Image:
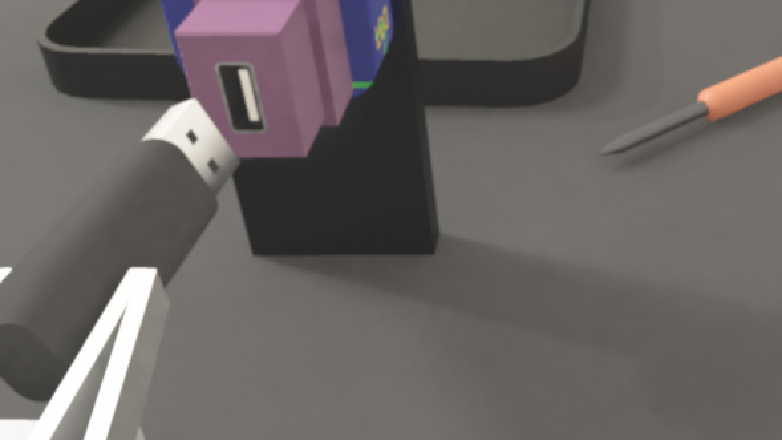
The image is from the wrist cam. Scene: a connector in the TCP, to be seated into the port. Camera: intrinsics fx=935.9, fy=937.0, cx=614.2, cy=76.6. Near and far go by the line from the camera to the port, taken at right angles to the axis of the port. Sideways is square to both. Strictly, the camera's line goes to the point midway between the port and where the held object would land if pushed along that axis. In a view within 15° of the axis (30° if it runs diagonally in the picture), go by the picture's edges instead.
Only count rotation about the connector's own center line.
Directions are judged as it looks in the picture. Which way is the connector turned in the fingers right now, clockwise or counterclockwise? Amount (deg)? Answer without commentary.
counterclockwise, 23°

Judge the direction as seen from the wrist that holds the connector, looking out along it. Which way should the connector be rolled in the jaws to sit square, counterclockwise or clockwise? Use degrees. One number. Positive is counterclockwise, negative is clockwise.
-23
